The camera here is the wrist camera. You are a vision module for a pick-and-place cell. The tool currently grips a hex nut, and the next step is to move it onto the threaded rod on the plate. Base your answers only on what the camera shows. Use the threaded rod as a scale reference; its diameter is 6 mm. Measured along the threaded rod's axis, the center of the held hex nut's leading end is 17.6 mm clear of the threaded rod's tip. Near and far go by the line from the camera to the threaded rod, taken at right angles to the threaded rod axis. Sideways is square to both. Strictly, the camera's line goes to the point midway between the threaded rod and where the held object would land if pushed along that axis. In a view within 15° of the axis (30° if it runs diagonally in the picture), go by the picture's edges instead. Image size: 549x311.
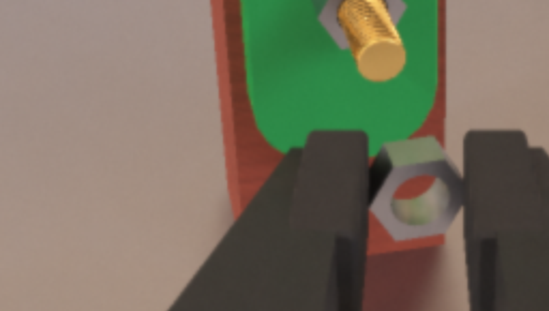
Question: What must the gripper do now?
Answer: Swing the hex nut's rear end 2 degrees left, pivoting on its leading end. Move the hex nut 1.9 mm right and 3.6 mm toward the camera. Then push it straight on.
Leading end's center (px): (408, 175)
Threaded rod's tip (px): (381, 61)
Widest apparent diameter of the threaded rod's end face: 49 px
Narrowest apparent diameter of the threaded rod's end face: 41 px
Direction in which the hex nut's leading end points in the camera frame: [-0.18, -0.54, 0.82]
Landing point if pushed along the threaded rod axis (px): (375, 90)
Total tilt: 3 degrees
